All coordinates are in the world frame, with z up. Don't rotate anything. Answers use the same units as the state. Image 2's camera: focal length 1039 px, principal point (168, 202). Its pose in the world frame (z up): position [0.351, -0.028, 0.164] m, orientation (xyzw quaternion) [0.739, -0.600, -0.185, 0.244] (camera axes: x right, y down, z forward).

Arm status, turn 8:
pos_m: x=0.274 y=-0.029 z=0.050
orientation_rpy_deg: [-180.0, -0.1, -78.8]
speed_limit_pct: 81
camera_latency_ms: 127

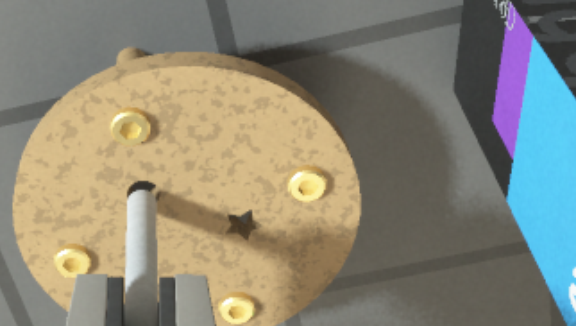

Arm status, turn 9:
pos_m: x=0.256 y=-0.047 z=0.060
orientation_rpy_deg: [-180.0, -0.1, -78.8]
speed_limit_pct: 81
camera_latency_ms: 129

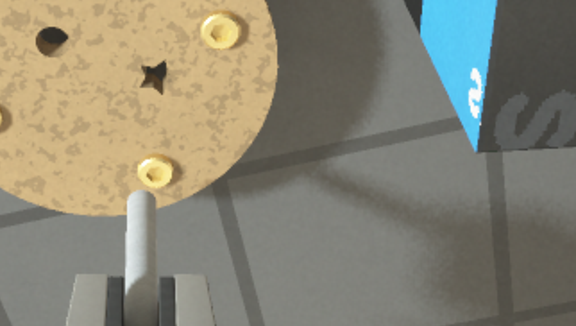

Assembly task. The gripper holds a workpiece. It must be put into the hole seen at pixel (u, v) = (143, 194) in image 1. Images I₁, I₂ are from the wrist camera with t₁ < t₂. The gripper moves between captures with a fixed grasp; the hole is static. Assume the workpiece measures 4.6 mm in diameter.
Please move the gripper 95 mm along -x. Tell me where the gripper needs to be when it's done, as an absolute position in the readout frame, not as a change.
x=0.161 y=-0.047 z=0.060
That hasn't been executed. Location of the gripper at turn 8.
x=0.274 y=-0.029 z=0.050
